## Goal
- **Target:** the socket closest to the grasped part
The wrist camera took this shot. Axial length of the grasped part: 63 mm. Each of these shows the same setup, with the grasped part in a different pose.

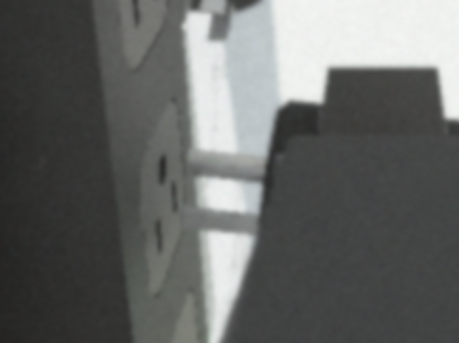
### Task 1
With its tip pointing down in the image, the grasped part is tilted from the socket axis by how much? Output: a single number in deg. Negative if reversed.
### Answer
-6

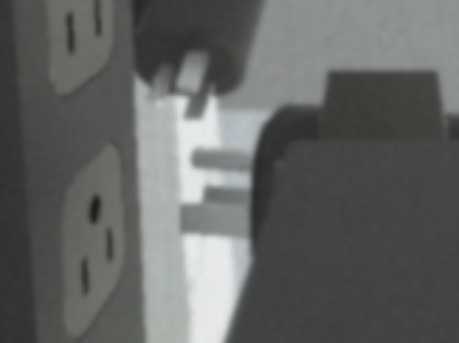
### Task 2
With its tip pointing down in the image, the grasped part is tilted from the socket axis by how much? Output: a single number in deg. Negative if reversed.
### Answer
-2
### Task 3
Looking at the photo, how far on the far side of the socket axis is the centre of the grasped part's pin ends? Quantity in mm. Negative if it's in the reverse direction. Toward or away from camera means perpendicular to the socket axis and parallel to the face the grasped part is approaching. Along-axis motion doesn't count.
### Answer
11.0

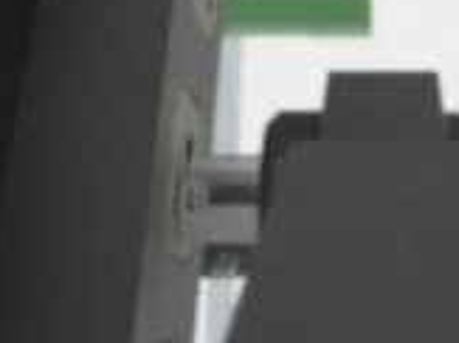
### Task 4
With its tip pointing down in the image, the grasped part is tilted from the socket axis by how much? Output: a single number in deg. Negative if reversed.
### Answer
0

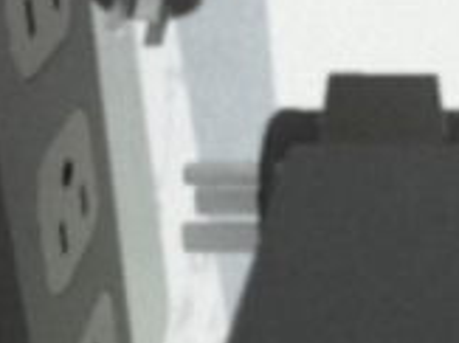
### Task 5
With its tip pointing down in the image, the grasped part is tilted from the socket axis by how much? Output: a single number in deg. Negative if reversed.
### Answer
0
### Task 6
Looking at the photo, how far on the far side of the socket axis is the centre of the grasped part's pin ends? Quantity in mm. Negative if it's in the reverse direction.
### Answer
0.0

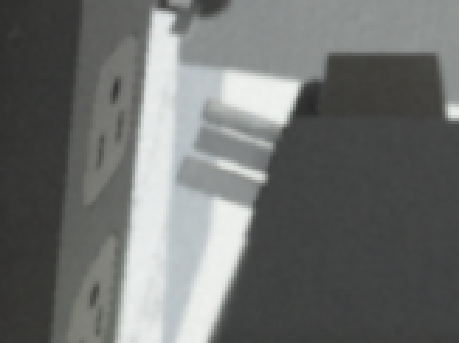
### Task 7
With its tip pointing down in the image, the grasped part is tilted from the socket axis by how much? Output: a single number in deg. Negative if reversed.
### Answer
-11

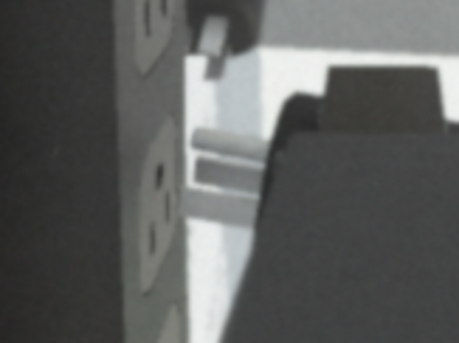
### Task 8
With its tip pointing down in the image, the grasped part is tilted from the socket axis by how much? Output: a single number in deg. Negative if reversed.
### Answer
-8

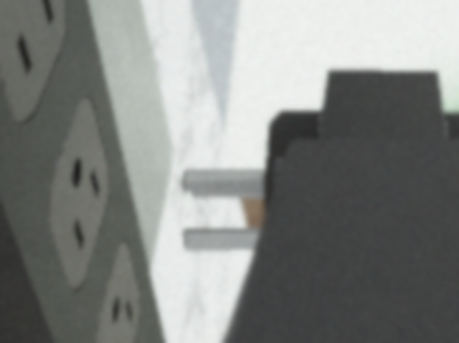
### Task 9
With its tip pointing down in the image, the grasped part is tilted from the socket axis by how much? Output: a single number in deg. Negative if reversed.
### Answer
0
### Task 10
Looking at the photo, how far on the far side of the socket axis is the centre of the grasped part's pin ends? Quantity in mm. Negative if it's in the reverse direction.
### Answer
1.4

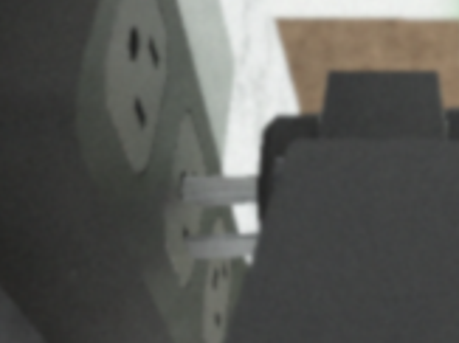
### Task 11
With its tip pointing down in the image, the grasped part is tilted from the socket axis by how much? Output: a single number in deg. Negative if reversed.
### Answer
2
